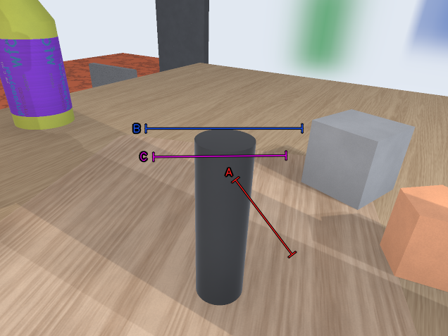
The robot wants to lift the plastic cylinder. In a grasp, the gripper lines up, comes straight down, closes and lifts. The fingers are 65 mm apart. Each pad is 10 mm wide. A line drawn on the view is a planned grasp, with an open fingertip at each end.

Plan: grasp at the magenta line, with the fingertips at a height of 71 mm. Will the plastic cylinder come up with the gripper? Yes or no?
No
